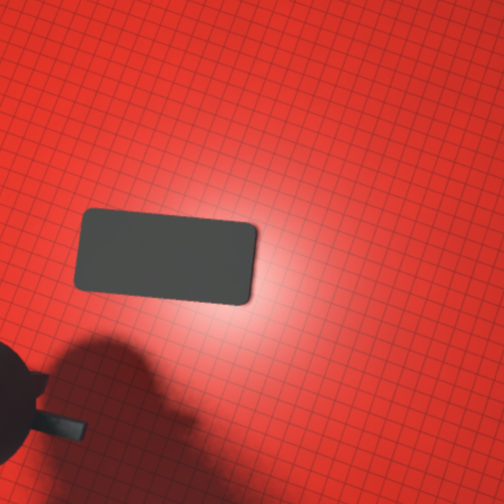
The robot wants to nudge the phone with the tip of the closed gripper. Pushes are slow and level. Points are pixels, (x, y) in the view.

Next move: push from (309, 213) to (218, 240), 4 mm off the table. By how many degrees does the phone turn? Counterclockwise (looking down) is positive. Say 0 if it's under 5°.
0
